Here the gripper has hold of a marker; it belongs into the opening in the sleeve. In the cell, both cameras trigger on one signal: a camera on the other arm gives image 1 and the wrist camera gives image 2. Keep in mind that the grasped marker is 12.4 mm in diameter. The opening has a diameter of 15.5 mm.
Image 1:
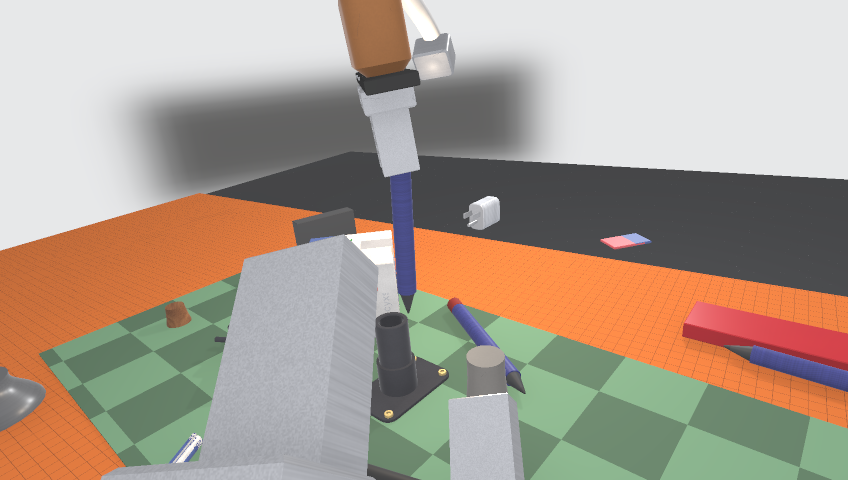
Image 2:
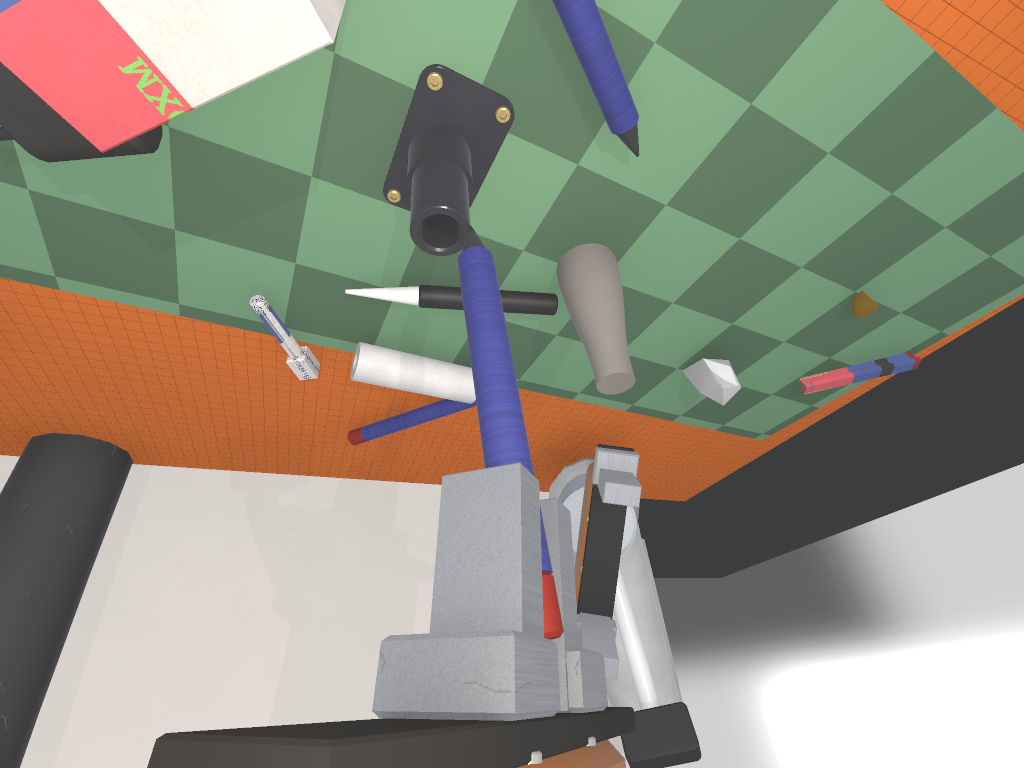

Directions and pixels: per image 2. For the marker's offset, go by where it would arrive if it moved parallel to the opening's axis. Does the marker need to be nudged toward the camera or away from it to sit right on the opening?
Away from it
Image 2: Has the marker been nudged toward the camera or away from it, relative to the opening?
Toward it
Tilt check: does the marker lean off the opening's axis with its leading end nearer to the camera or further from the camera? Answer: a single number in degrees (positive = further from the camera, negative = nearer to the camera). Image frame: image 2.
-3
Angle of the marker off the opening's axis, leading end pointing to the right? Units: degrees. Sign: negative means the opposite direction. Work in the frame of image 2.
-4
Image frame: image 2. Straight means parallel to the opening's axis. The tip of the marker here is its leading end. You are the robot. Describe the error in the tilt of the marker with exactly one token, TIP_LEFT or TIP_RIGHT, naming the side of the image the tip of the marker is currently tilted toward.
TIP_LEFT
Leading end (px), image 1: x=408, y=312
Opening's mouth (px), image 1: x=390, y=320
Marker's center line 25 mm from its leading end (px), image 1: x=406, y=279
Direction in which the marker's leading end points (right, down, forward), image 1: [0.04, 0.91, 0.42]
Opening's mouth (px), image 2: x=440, y=233
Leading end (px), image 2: x=470, y=226
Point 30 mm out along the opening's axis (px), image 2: x=441, y=290
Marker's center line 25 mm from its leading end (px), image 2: x=478, y=277
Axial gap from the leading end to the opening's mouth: 3 mm
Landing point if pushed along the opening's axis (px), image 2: x=469, y=220
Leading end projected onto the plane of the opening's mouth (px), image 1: x=408, y=317
